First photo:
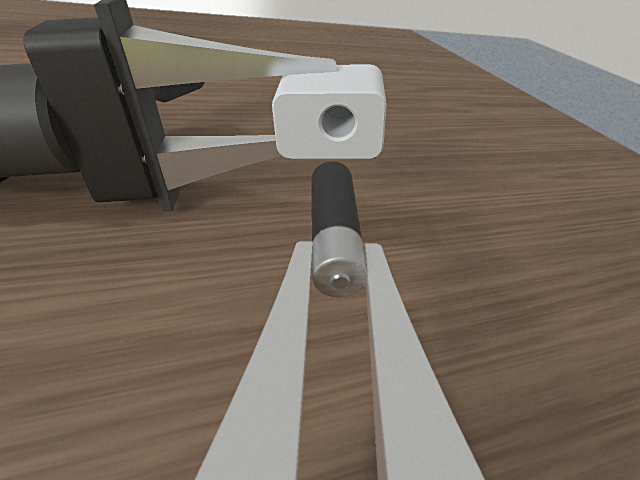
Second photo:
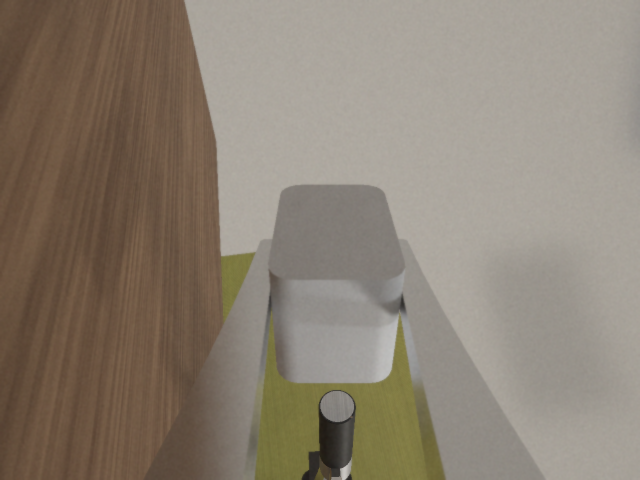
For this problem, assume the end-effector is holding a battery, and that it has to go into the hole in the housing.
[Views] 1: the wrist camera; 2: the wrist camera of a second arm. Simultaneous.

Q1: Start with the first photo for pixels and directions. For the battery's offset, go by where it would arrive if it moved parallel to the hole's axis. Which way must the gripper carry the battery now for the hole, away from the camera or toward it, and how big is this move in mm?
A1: Away from the camera, 0.6 mm.
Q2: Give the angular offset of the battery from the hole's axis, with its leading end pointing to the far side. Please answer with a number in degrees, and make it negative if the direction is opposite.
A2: 1
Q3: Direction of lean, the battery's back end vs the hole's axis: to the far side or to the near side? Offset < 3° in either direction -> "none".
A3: none
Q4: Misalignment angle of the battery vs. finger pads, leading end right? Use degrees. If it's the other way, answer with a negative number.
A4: -3
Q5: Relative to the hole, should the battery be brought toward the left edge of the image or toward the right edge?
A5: It should be brought toward the right edge.
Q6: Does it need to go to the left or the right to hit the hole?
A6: right
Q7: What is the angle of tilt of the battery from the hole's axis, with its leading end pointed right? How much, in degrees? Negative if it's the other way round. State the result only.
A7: -5
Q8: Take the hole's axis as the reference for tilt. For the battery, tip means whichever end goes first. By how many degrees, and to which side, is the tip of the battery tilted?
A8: 5° to the left
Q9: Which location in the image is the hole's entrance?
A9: (338,123)
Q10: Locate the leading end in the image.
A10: (331,179)
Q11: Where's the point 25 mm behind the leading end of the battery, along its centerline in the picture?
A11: (335,221)
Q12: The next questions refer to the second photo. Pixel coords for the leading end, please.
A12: (337,405)
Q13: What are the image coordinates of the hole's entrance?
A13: (338,311)
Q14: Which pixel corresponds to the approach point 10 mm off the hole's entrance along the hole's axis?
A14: (337,333)
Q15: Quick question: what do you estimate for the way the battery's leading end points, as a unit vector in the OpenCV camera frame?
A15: [-0.01, -0.79, -0.61]
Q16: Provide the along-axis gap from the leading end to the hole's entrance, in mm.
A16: 47.4
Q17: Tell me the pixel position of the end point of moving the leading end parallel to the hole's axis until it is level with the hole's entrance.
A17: (340,313)
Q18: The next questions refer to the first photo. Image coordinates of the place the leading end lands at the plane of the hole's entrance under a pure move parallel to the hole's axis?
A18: (336,121)
